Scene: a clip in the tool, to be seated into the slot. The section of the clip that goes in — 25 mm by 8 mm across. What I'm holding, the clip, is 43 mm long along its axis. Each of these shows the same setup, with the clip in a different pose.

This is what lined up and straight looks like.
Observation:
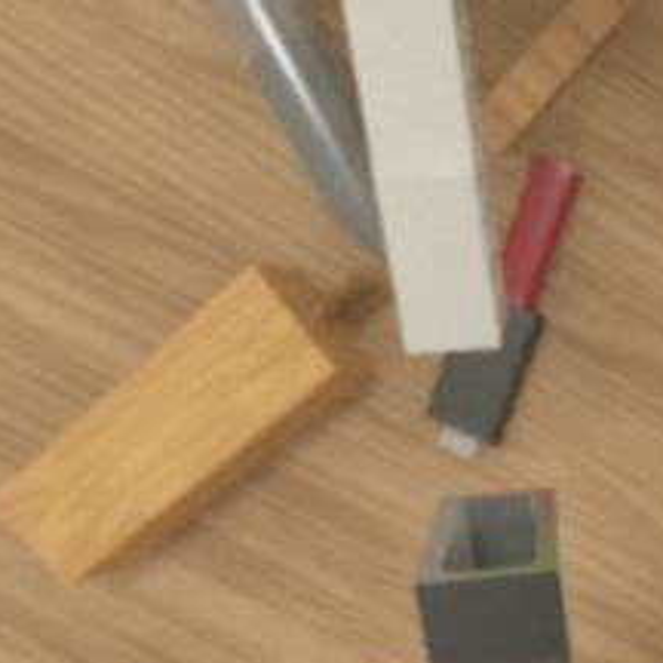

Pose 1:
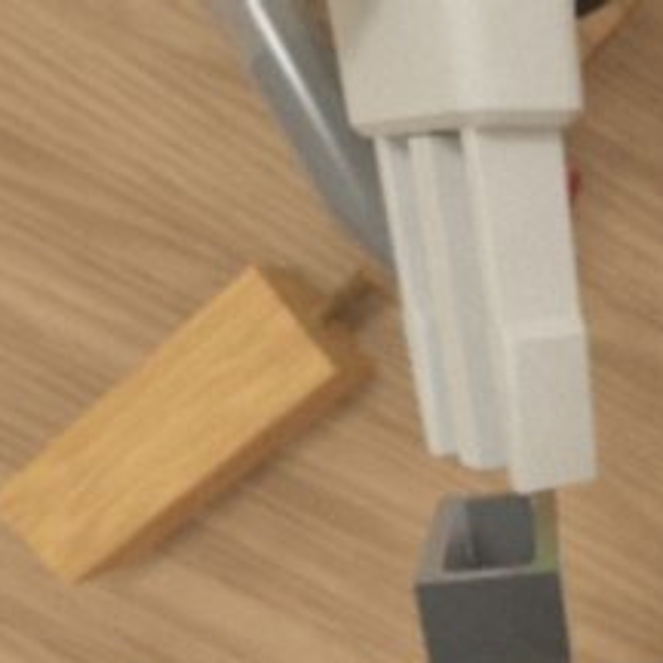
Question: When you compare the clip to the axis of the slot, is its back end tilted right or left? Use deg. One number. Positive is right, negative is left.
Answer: 0

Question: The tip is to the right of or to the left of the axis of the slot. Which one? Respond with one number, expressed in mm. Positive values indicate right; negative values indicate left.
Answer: 2.6

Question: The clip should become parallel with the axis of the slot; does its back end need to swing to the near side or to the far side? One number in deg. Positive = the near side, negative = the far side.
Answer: 0

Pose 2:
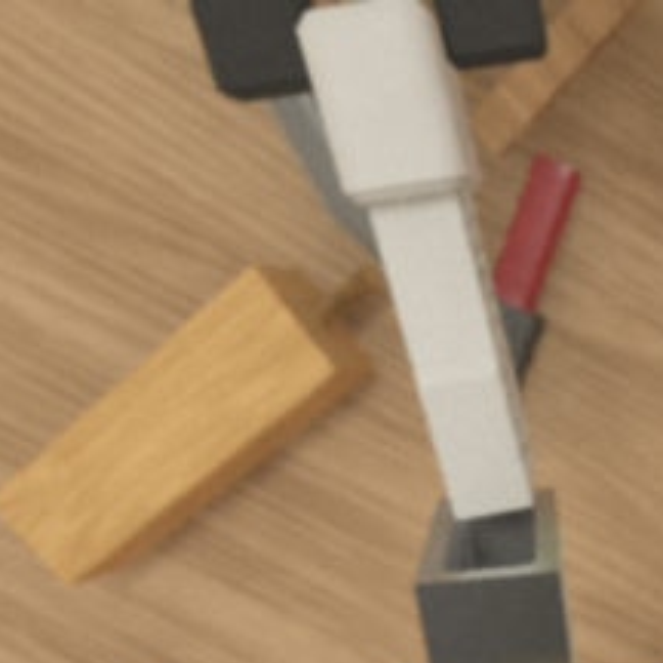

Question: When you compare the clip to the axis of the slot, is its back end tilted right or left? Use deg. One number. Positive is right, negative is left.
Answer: -6

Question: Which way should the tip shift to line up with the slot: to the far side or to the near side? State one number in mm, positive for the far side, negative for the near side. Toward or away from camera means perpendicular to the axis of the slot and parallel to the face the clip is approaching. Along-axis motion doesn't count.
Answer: -10.8

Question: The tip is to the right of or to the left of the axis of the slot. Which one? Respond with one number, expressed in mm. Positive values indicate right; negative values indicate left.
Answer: 1.3

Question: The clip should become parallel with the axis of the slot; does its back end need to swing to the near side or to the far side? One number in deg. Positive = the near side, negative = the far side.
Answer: 2
